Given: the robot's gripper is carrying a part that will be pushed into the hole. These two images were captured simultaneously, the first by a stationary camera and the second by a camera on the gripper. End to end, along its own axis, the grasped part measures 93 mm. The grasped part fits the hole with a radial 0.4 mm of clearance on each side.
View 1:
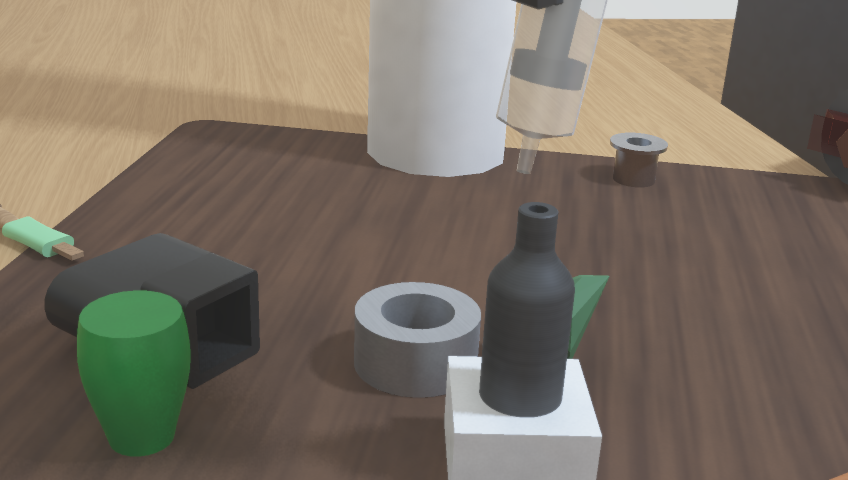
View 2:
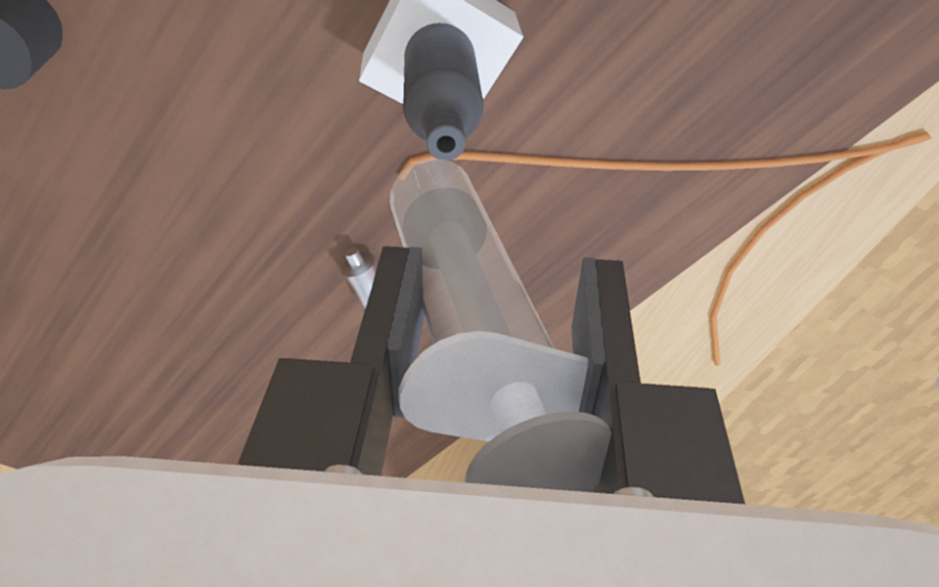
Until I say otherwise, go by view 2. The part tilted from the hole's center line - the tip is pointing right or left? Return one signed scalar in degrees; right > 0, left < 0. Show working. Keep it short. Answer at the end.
Tip at [420, 170]
50 mm back along its center line: [471, 294]
If it were straight, that would be at [422, 302]
The difference has a component of 49.1 px right
At about 5.04 px/mm, that's 49.1 / 5.04 = 9.7 mm
Its rear end leans asin(9.7 / 50) = 11° that way, so its tip points left
Final answer: -11
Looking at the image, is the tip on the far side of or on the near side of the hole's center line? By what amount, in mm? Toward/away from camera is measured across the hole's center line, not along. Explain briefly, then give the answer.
View 2: tip at [420, 170], hole at [446, 144]
View 1: tip at [523, 171], hole at [538, 209]
Let g be the gap along the axis, d the offset away from view 2's camera, and s the offset to the right in view 2
s ≈ -6.8 mm
In view 2 it looks 6.1 mm out along the axis: 0.48 g + 0.88 d + 0.03 s = 6.1
In view 1 it looks 9.0 mm out along the axis: 0.93 g - 0.29 d + 0.25 s = 9.0
Solving: g = 11.7 mm, d = 0.8 mm
Final answer: far side, 0.8 mm
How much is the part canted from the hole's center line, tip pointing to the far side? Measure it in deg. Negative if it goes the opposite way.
1
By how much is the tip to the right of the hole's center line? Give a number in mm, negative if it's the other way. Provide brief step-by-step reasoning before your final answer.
Tip at [420, 170], hole at [446, 144]
Gap along the axis ≈ 11.8 mm
Pushed straight in, it lands at [420, 147]
Its miss has a component of 25.6 px left
Scale that way ≈ 3.74 px/mm
Offset = 25.6 / 3.74 = 6.8 mm
Final answer: -6.8
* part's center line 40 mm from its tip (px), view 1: [561, 14]
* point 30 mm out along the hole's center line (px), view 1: [549, 98]
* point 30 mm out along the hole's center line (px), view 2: [450, 207]
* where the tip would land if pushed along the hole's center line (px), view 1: [519, 214]
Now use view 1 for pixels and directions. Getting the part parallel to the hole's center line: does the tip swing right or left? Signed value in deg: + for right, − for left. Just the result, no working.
8
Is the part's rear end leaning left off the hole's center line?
no
